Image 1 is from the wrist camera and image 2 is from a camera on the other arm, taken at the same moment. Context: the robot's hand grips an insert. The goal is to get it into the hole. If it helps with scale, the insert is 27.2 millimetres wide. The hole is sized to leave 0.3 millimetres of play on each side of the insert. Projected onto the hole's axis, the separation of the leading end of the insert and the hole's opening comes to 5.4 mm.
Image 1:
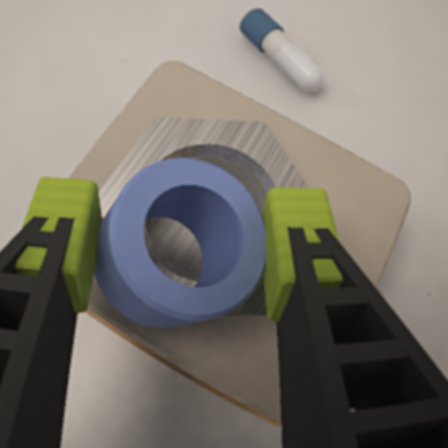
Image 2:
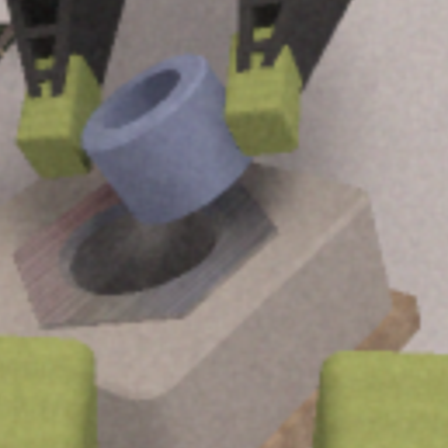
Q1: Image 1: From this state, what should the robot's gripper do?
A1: Tilt the insert's back end 18° to the left, pivoting on its leading end. Shift the insert 8.8 mm to the right and 12.6 mm away from the viewer. Then slide it straight in.
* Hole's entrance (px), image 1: (209, 209)
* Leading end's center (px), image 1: (161, 258)
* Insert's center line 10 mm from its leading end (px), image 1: (178, 246)
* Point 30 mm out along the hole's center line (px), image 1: (222, 147)
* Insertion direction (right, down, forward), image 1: [-0.02, 0.49, 0.87]
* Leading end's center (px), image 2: (195, 174)
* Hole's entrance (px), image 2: (140, 241)
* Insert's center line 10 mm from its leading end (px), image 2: (166, 133)
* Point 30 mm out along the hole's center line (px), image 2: (93, 98)
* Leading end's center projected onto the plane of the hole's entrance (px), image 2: (202, 198)
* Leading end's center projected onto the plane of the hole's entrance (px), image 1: (162, 263)
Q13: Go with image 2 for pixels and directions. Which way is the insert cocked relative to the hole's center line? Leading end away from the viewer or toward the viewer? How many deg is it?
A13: 6° toward
